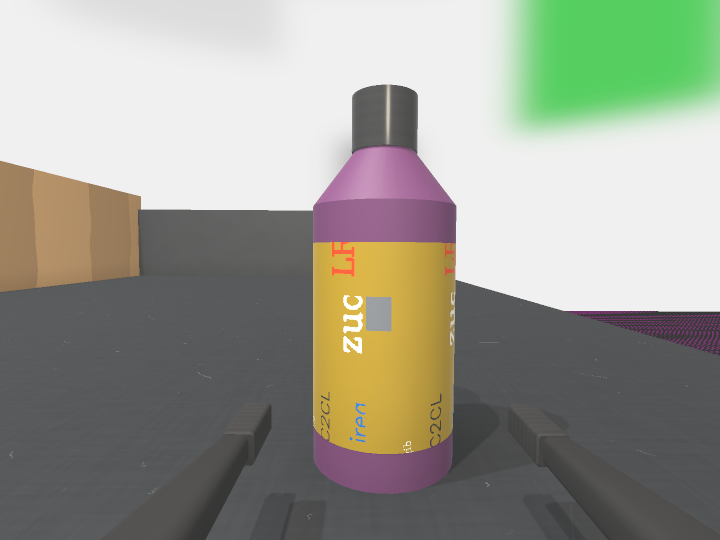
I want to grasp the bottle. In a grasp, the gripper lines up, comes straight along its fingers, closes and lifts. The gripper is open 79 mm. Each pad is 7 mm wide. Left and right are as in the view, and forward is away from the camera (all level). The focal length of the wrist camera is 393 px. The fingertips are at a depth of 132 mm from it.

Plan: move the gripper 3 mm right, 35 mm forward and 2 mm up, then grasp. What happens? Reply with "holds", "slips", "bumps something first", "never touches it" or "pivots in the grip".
holds

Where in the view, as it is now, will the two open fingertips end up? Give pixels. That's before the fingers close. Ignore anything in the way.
(297, 376) and (483, 377)

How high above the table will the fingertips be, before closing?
36 mm
